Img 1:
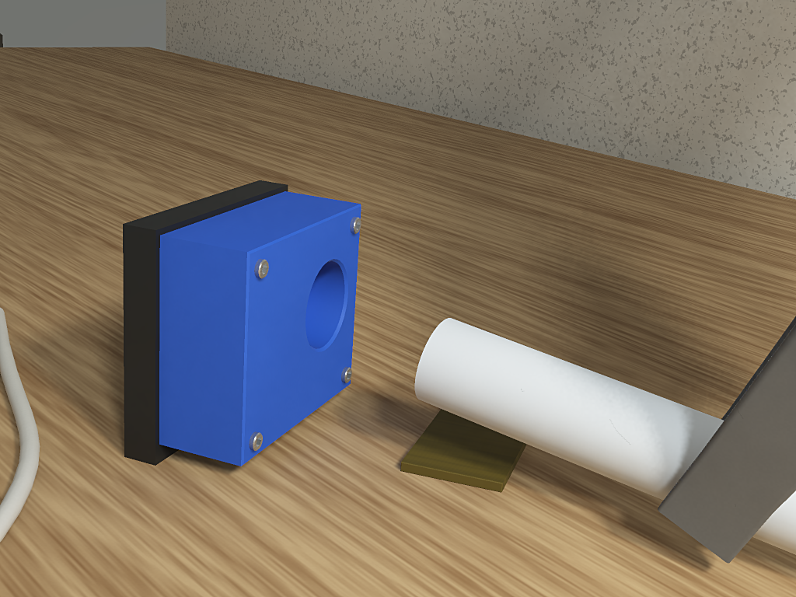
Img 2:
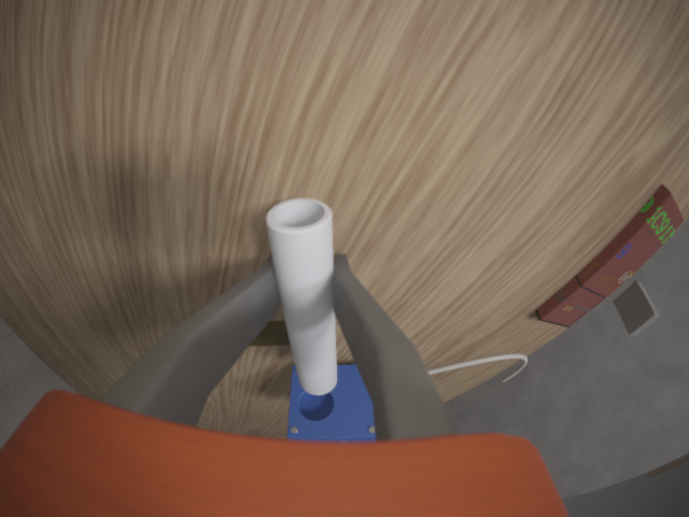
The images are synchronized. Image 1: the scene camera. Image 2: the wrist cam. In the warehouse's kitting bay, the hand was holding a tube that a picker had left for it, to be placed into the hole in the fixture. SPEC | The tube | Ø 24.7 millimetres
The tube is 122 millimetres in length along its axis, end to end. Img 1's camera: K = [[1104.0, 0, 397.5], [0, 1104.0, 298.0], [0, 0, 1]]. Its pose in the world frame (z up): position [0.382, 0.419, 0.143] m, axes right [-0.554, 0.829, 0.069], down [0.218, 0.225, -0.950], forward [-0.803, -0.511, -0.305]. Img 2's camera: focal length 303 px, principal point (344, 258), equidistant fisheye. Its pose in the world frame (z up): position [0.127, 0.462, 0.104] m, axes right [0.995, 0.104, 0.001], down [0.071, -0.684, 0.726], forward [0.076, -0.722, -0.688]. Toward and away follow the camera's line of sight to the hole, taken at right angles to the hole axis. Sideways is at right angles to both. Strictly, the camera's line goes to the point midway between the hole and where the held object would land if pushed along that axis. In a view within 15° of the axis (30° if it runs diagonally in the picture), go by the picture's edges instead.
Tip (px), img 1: (436, 359)
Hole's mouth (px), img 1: (327, 305)
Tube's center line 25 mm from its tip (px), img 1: (516, 390)
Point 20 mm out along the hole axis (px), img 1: (388, 318)
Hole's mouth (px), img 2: (315, 403)
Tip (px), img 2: (318, 378)
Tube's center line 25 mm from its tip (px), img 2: (315, 358)
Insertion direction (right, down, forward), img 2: [0.08, 0.69, 0.72]
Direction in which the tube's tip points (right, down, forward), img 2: [0.00, 0.78, 0.63]
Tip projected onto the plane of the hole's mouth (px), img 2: (326, 395)
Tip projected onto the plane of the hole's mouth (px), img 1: (314, 333)

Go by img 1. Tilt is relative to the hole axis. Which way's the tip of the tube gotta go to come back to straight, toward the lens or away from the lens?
Toward

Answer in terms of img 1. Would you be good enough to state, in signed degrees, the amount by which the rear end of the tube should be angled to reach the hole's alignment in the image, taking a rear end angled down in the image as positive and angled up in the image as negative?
-8.8°

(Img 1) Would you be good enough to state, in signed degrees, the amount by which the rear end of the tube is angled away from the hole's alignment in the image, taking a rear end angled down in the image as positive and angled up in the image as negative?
+8.8°

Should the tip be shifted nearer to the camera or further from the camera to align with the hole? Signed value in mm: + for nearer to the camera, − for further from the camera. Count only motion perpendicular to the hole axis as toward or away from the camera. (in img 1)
-5.0

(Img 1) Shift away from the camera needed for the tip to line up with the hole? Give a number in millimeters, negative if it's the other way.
5.0
